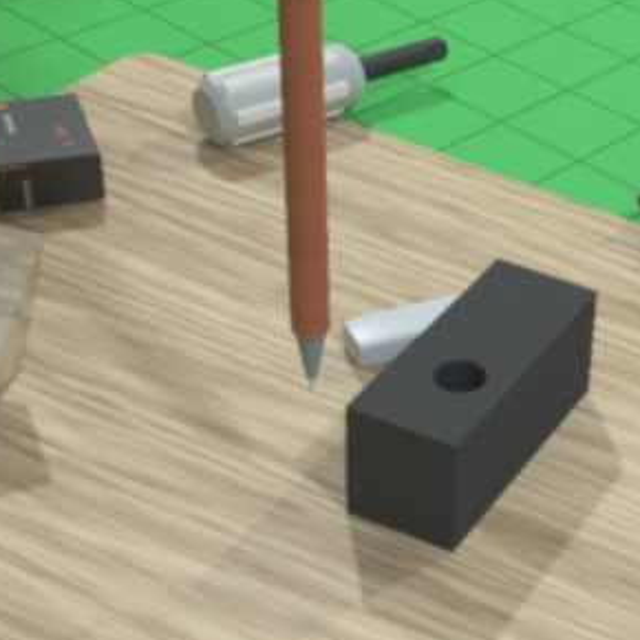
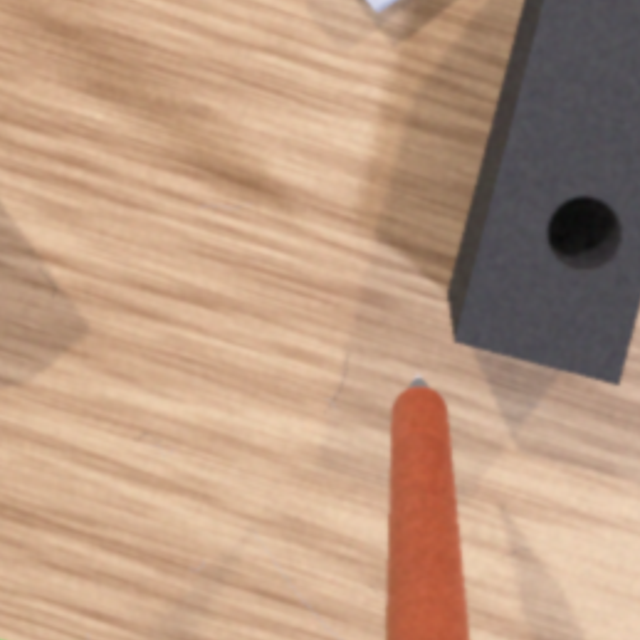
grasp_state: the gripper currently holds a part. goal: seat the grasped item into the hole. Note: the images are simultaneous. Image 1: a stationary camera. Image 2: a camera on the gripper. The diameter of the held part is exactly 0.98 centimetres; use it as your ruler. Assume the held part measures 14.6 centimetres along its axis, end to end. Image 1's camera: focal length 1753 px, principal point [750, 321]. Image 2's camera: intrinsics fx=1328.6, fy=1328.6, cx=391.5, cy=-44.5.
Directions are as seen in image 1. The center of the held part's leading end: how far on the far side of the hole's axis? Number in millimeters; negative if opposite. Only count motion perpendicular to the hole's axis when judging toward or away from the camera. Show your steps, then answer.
Image 1: leading end at [312, 391], hole at [459, 375]
Image 2: leading end at [418, 376], hole at [584, 233]
Let g be the gap along the axis, d the offset away from image 1's camera, and s the offset to the right in image 1
s ≈ -37.7 mm
In image 1 it looks -5.0 mm out along the axis: 0.8 g + 0.6 d + 0.03 s = -5.0
In image 2 it looks 4.7 mm out along the axis: 0.25 g - 0.92 d + 0.3 s = 4.7
Solving: g = 6.8 mm, d = -15.5 mm
=> -15.5
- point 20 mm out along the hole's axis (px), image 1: [462, 315]
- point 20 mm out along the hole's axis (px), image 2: [600, 257]
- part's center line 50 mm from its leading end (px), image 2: [422, 483]
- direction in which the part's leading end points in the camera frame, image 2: [0.01, 0.00, 1.00]
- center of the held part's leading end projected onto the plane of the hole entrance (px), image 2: [417, 365]
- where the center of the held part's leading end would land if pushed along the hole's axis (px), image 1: [313, 412]
